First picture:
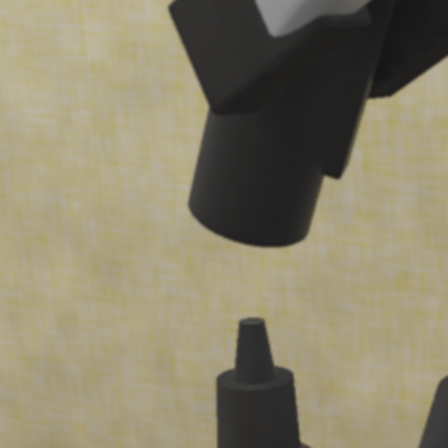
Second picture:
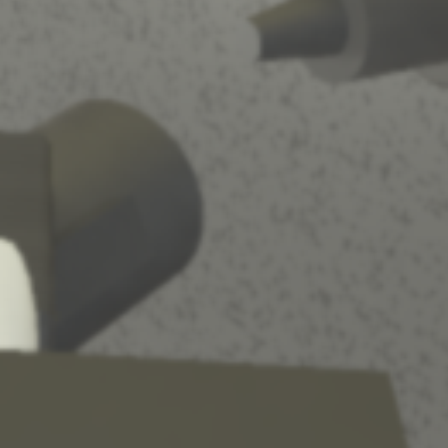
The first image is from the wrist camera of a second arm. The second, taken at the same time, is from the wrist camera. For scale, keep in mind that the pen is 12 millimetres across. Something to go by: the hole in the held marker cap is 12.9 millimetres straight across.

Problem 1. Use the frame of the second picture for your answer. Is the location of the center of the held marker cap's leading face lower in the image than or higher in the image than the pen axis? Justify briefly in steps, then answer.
Leading end at (121,191), pen at (247,41)
Gap along the axis ≈ 16.6 mm
Pushed straight on, it lands at (291,144)
Its miss has a component of 111.1 px toward the bottom of the picture
Scale that way ≈ 12.26 px/mm
Offset = 111.1 / 12.26 = 9.1 mm
So: lower

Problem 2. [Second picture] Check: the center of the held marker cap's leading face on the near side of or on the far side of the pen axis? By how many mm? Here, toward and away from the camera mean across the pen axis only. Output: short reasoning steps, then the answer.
The second picture: leading end at (121,191), pen at (247,41)
The first picture: leading end at (249,217), pen at (251,320)
Let g be the gap along the axis, d the offset away from the second picture's camera, and s the offset downward in the second picture
s ≈ 9.1 mm
In the second picture it looks 12.0 mm out along the axis: 0.82 g + 0.57 d - 0.02 s = 12.0
In the first picture it looks 0.4 mm across the axis (right is positive): -0.97 d - 0.22 s = 0.4
Solving: g = 16.6 mm, d = -2.5 mm
So: near side, 2.5 mm

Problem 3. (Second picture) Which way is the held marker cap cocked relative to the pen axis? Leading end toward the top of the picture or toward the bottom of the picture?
up

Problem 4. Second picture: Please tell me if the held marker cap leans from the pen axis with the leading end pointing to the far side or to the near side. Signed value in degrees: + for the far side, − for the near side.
19
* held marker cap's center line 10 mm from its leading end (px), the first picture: (266,147)
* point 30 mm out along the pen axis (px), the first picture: (238,102)
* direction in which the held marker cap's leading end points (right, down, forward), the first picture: [-0.32, 0.82, 0.48]
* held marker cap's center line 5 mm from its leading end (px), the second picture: (84,216)
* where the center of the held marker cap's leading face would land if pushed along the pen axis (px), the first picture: (256,341)

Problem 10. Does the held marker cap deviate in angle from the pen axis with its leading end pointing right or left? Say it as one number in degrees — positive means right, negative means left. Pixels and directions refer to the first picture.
-15
